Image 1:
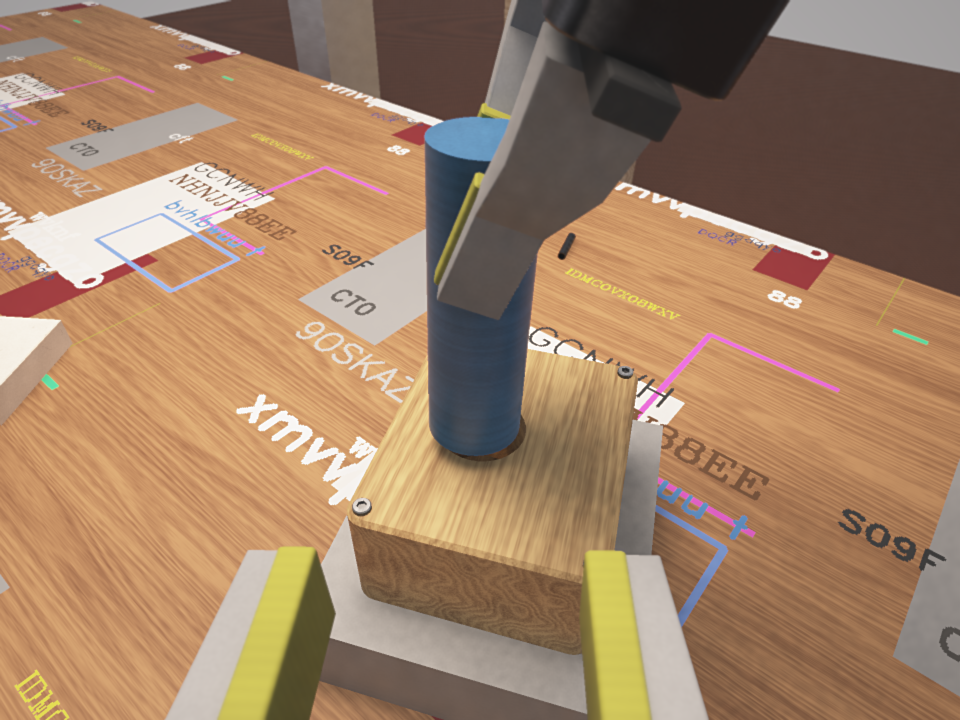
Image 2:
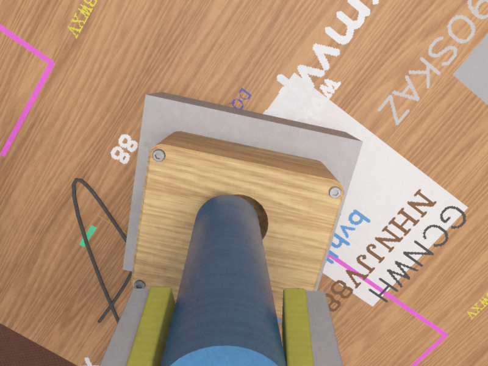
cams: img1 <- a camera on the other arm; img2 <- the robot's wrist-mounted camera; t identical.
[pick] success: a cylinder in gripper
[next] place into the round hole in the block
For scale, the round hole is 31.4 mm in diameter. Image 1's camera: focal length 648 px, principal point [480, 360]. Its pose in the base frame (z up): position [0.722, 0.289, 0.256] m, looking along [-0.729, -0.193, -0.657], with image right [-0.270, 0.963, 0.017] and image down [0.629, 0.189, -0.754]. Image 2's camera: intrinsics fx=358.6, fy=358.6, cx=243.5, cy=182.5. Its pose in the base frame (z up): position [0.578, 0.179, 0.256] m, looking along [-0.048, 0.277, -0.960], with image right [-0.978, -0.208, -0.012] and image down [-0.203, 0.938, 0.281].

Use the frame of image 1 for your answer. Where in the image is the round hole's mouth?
[482, 427]
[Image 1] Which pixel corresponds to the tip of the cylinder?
[474, 422]
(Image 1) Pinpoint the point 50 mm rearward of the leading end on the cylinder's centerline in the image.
[479, 299]
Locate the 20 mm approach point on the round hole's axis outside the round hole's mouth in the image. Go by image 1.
[483, 386]
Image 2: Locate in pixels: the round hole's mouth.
[237, 223]
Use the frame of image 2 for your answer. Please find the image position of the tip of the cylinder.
[227, 224]
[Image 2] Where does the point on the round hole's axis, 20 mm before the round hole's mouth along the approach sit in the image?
[236, 240]
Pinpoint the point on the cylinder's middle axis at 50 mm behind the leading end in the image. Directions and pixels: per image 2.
[225, 282]
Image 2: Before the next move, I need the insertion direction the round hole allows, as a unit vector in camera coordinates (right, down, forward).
[0.01, -0.28, 0.96]
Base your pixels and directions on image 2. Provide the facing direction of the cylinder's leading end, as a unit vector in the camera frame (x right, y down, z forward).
[-0.04, -0.30, 0.95]
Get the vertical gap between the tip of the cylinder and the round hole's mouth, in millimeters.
7.5 mm
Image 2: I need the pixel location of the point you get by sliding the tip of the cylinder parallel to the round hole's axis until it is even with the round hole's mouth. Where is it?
[227, 218]
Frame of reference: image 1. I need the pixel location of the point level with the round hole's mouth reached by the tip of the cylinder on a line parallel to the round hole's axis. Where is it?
[473, 437]
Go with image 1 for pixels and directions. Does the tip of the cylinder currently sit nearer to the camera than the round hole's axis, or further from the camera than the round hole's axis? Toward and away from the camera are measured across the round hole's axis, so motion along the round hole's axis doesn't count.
nearer
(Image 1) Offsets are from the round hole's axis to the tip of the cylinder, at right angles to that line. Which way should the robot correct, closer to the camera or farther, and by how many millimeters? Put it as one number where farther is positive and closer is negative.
+4.8 mm
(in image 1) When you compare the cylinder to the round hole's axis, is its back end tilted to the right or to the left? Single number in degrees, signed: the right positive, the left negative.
1
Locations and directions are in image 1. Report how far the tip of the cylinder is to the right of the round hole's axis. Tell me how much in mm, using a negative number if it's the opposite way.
-2.8
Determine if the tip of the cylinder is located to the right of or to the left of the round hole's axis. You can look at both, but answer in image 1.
left
